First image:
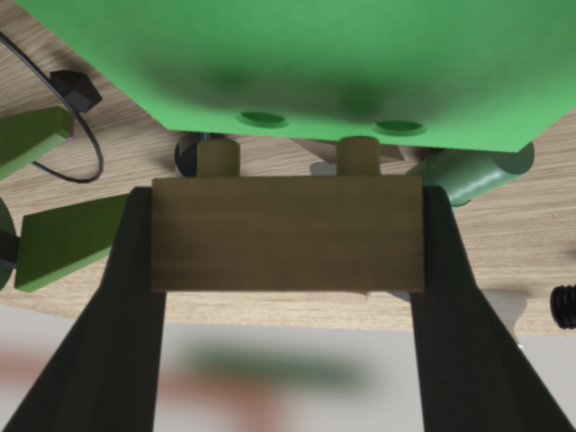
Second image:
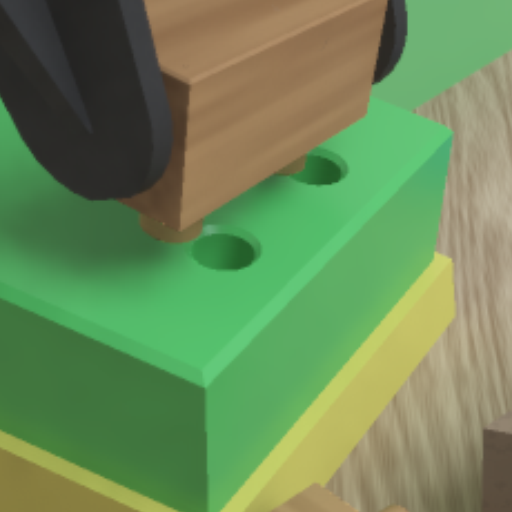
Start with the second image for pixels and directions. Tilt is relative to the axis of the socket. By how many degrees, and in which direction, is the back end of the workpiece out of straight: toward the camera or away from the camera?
3°, away from the camera

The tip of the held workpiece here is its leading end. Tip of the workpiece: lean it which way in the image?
Right

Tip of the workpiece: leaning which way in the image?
Left

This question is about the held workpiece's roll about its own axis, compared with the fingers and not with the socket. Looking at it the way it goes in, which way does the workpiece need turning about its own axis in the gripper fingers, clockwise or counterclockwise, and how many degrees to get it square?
4° clockwise

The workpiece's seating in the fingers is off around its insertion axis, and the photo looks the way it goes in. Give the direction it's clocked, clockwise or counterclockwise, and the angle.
counterclockwise, 4°

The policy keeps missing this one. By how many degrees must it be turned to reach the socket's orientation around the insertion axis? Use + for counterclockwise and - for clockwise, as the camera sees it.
3°

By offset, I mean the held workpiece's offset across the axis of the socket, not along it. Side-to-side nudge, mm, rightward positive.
6 mm

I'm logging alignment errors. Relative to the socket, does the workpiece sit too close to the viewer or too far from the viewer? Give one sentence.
It sits too close to the viewer.

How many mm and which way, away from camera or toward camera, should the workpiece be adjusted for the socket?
5 mm away from the camera.

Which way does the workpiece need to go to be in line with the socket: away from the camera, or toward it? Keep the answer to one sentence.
It needs to go away from the camera.
